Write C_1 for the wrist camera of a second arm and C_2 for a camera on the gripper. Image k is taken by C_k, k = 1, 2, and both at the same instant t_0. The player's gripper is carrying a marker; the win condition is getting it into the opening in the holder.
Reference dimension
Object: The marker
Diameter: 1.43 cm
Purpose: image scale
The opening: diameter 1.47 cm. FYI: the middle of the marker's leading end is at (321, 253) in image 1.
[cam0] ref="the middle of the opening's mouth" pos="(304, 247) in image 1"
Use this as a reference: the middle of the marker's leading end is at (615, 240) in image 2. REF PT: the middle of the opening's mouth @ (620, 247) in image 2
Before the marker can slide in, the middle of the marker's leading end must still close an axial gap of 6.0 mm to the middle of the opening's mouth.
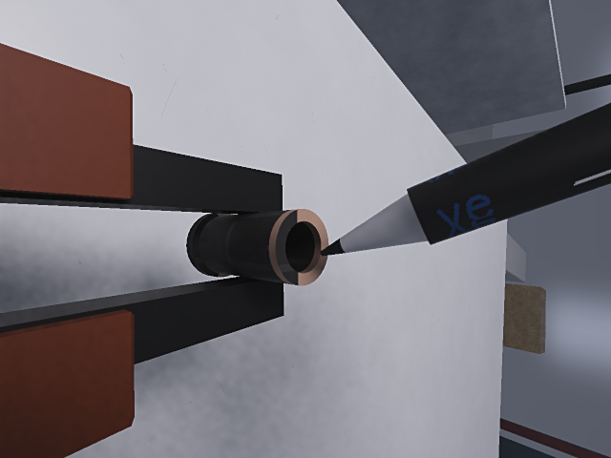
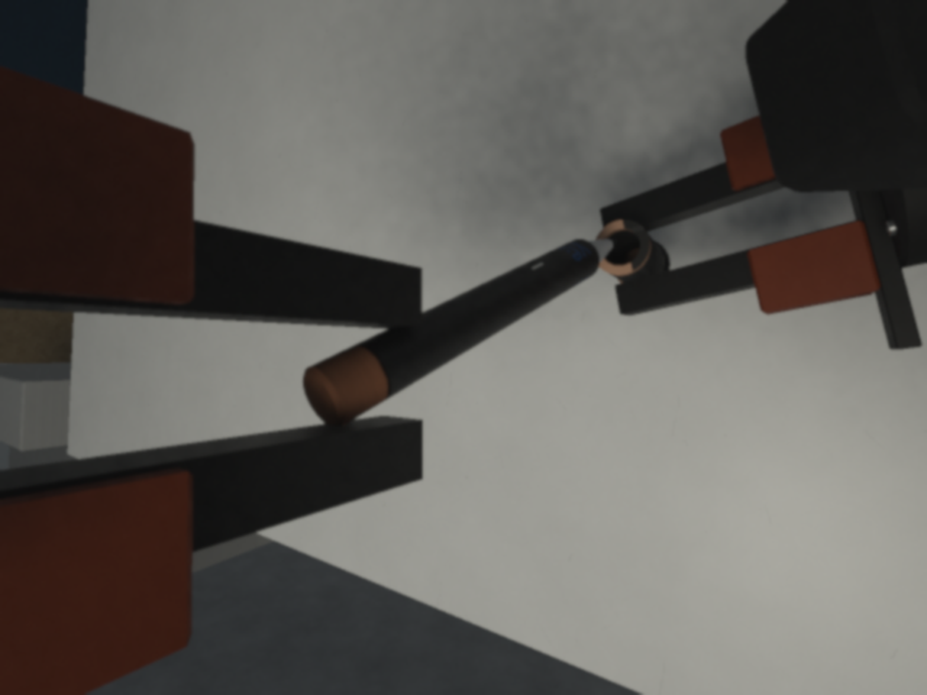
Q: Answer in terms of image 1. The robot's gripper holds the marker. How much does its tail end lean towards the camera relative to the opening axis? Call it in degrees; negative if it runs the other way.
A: -18
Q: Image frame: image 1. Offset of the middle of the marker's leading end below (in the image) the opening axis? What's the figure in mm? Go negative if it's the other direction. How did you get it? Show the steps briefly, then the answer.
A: Leading end at (321, 253), opening at (304, 247)
Gap along the axis ≈ 6.0 mm
Pushed straight in, it lands at (305, 252)
Its miss has a component of 5.7 px down in the image
Scale that way ≈ 3.56 px/mm
Offset = 5.7 / 3.56 = 1.6 mm
So: 1.6
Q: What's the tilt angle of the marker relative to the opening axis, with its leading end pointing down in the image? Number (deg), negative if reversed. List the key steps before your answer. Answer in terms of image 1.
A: Leading end at (321, 253)
50 mm back along its center line: (534, 172)
If it were straight, that would be at (569, 266)
The difference has a component of 102.7 px up in the image
At about 5.51 px/mm, that's 102.7 / 5.51 = 18.6 mm
Its tail end leans asin(18.6 / 50) = 22° that way, so its leading end points down in the image
So: 22
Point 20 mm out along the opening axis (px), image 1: (366, 249)
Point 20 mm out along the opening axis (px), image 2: (607, 236)
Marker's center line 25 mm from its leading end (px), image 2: (582, 258)
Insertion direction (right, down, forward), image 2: [0.52, 0.01, 0.85]
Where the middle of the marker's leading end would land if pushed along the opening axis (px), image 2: (619, 243)
